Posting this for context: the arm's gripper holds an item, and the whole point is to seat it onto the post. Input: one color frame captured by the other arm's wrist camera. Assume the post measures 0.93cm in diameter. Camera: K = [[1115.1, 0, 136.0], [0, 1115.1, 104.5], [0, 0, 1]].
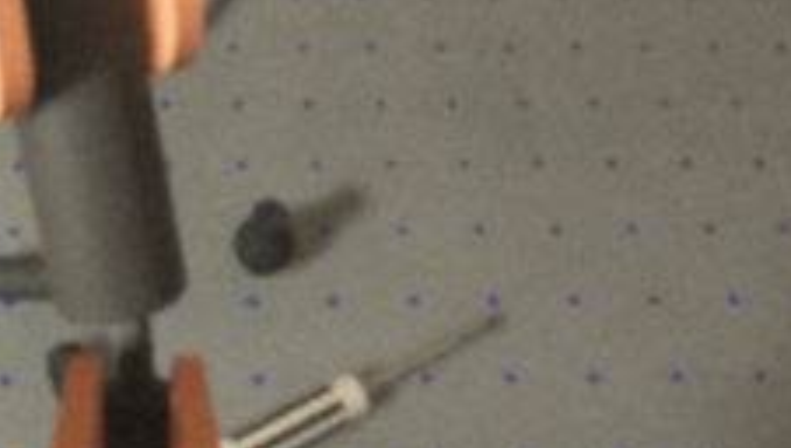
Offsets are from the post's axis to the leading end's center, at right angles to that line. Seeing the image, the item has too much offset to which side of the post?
The left
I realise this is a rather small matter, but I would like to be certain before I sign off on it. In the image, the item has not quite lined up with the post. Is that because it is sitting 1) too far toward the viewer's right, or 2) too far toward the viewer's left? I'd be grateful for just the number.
2
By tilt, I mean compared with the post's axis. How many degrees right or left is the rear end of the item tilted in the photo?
11° left.
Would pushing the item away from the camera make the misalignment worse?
No
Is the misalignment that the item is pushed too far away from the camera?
No
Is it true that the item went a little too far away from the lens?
No
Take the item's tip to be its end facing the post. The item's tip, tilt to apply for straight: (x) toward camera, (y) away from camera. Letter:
y
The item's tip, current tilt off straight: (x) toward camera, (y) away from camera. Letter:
x
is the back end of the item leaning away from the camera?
yes
